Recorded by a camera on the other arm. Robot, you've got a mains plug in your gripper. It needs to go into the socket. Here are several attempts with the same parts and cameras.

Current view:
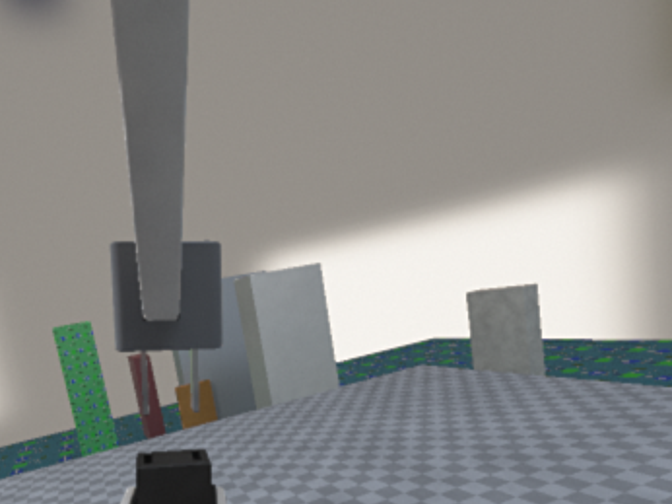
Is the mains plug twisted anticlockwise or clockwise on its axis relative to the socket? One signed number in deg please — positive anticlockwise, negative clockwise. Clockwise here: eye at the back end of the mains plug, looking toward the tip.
0
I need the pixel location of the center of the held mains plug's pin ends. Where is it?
[170, 411]
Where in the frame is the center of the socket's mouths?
[172, 457]
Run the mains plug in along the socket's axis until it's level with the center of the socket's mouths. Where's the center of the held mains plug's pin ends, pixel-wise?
[172, 457]

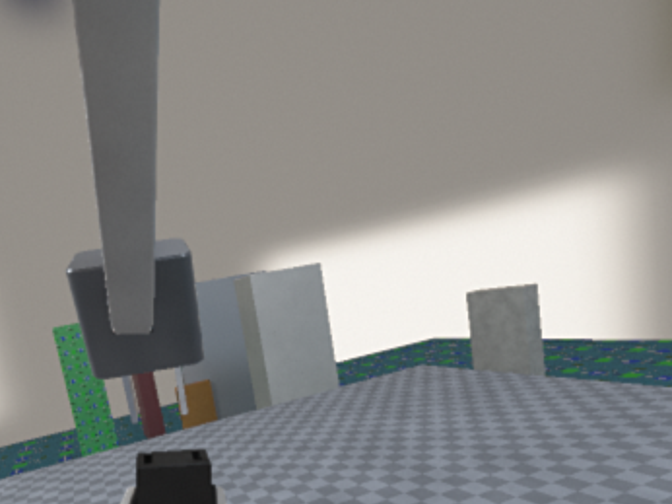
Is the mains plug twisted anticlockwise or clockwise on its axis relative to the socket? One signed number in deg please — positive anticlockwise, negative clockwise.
0
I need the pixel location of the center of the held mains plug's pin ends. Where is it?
[159, 413]
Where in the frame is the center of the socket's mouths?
[172, 457]
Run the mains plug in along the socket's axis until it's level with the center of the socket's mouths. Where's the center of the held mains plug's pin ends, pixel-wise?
[161, 457]

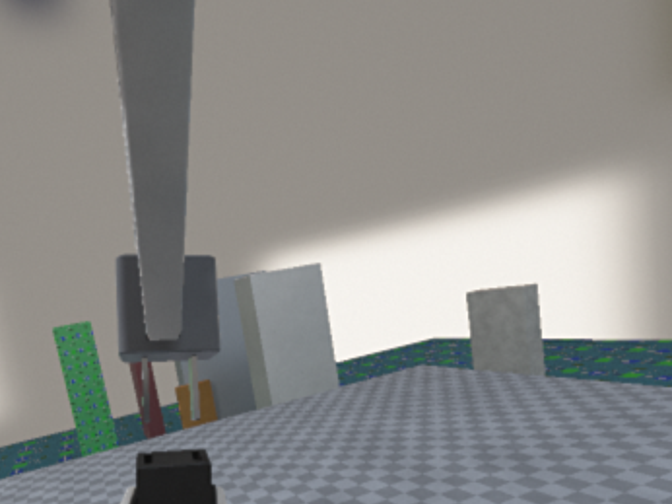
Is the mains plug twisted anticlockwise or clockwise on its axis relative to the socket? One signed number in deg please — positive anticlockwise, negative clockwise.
2
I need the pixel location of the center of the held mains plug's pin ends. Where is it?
[171, 421]
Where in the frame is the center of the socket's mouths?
[172, 457]
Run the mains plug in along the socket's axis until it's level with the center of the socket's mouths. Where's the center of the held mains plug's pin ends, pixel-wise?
[172, 456]

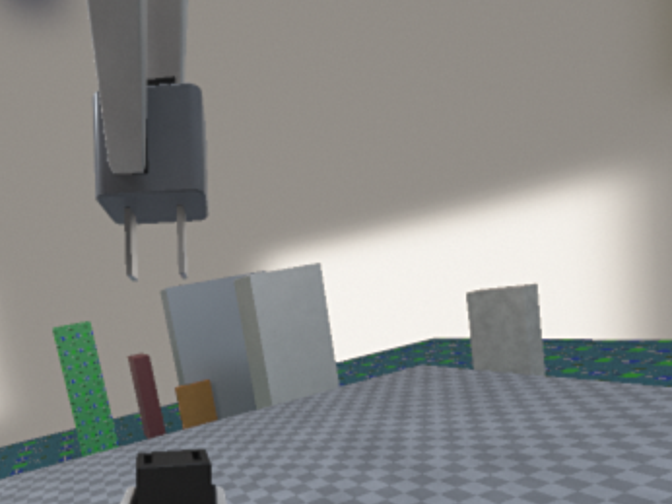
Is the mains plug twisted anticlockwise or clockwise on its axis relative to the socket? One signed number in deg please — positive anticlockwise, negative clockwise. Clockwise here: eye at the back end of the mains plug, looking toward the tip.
-11
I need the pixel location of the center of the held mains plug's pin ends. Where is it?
[157, 277]
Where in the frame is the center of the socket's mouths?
[172, 457]
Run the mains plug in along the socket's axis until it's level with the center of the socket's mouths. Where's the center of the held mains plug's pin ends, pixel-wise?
[164, 457]

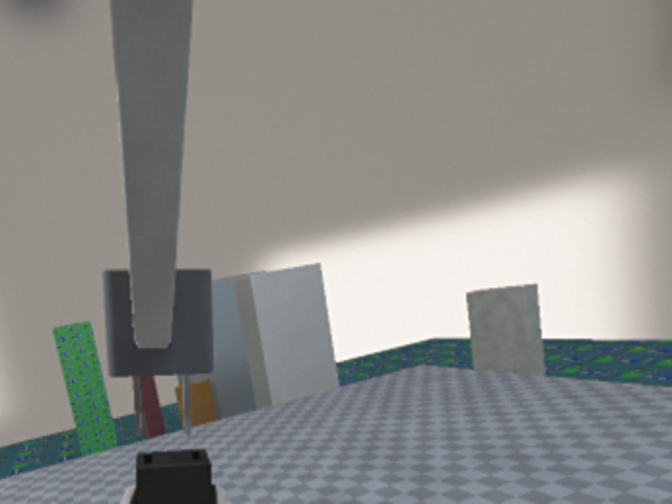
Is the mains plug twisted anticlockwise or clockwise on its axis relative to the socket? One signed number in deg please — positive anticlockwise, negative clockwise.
0
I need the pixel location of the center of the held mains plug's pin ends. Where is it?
[163, 433]
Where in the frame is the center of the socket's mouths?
[172, 457]
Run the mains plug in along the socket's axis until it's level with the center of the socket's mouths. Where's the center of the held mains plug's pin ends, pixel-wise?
[164, 456]

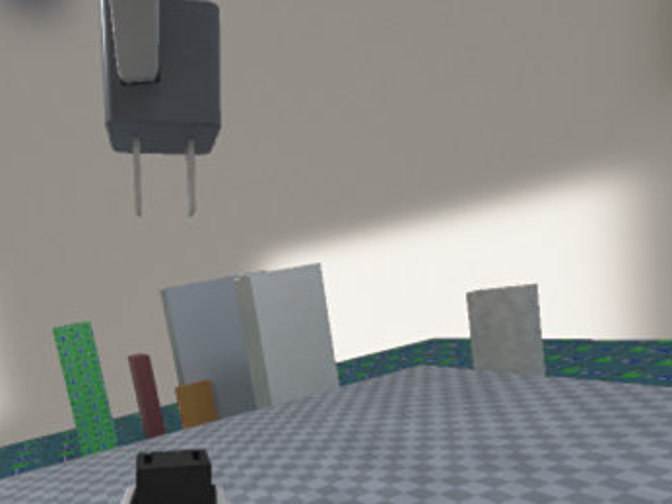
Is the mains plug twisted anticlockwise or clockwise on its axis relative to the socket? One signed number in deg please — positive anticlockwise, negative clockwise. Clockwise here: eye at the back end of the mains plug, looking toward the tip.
0
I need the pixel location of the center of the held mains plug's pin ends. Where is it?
[165, 214]
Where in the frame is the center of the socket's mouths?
[172, 457]
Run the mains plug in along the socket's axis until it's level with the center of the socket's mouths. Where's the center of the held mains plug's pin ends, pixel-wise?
[173, 457]

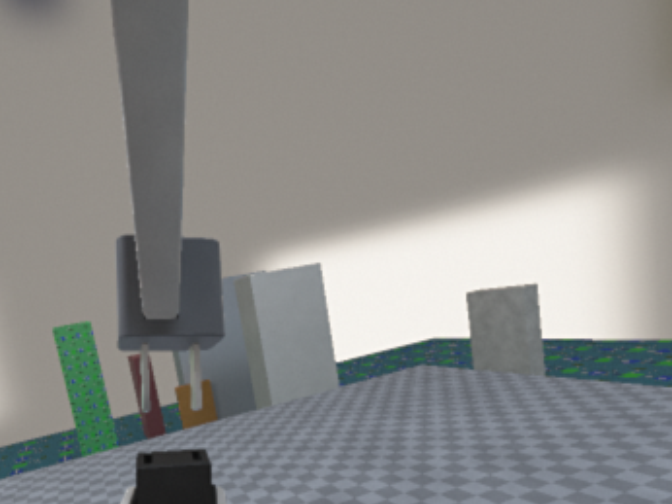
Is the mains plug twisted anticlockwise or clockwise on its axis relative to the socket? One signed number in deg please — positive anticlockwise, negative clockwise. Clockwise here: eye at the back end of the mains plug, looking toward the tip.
5
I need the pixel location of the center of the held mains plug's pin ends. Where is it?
[171, 411]
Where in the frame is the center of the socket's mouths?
[172, 457]
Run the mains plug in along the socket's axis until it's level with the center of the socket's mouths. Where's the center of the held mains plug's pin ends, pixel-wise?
[173, 463]

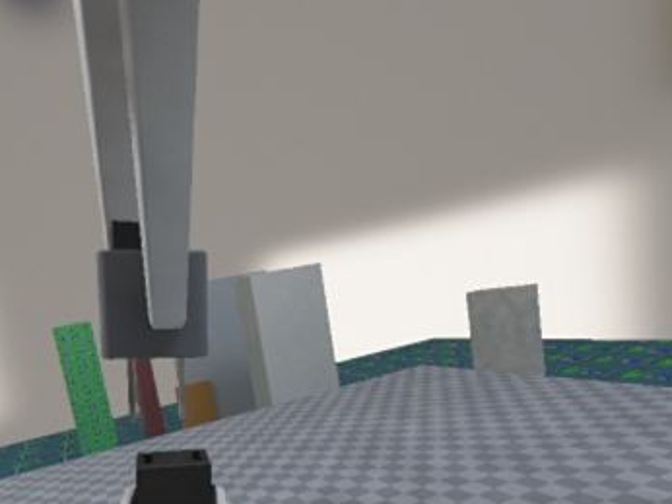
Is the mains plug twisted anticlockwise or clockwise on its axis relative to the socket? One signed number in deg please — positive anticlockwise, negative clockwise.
-2
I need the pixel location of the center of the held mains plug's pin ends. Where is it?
[158, 418]
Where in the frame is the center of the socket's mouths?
[172, 457]
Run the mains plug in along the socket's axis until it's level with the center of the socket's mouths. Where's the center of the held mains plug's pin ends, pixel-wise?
[159, 457]
